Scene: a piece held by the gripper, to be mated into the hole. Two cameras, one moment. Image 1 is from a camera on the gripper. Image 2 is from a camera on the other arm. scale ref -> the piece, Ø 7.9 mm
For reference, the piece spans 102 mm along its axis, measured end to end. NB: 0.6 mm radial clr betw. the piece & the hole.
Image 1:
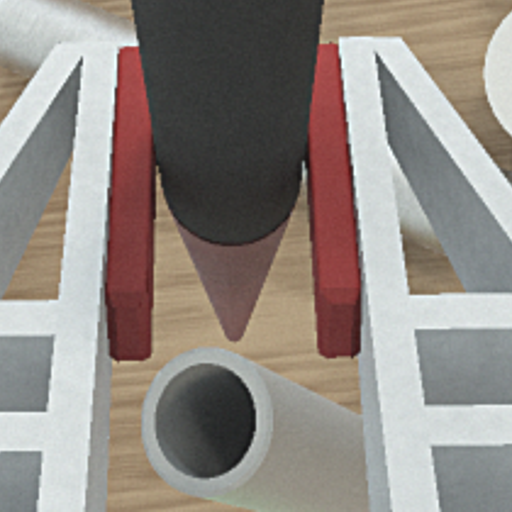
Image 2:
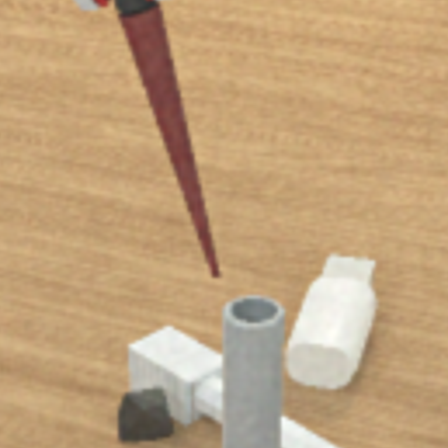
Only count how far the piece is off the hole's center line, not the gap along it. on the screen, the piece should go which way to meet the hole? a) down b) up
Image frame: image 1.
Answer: a

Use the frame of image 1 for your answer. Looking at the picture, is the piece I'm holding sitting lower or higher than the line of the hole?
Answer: higher

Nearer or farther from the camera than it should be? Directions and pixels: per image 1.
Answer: nearer

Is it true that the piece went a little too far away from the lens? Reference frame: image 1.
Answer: No

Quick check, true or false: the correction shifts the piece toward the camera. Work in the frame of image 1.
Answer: False

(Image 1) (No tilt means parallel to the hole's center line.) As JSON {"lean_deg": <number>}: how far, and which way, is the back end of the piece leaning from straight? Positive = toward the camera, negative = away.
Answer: {"lean_deg": 14}

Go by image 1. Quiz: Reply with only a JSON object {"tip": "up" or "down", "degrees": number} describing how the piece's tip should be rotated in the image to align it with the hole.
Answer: {"tip": "up", "degrees": 7}

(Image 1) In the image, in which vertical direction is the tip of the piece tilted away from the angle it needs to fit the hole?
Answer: Down

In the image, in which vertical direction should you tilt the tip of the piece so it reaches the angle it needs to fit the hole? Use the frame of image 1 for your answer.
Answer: Up
